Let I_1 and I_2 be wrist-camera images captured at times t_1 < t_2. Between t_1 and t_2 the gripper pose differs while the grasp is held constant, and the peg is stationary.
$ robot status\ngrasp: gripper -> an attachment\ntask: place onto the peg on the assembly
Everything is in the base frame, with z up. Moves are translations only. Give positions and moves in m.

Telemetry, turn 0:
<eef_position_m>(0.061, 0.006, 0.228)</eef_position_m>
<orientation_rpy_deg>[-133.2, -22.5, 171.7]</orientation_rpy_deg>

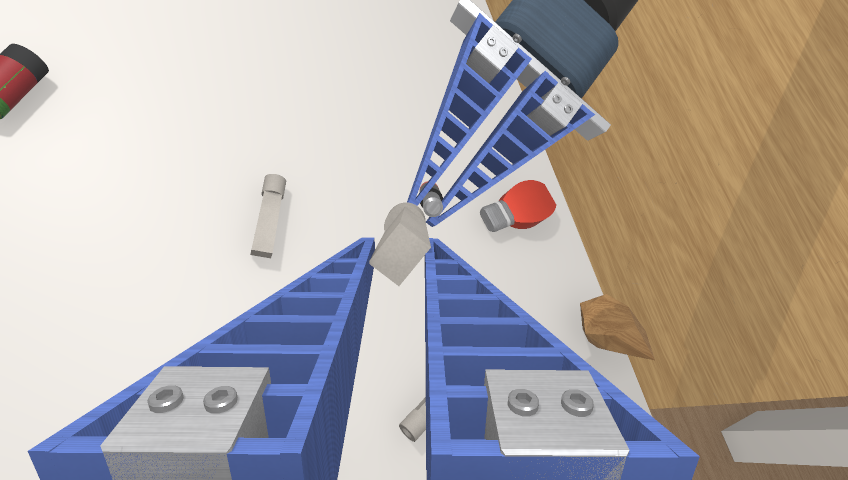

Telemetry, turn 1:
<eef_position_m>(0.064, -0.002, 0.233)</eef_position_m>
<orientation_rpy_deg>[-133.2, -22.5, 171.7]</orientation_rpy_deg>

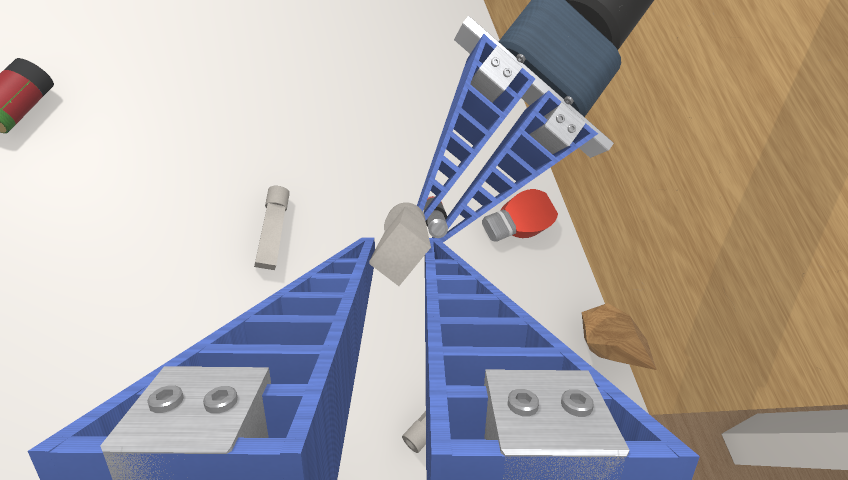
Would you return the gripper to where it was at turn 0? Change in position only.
(-0.003, 0.008, -0.005)
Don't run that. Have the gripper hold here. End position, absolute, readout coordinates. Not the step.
(0.064, -0.002, 0.233)
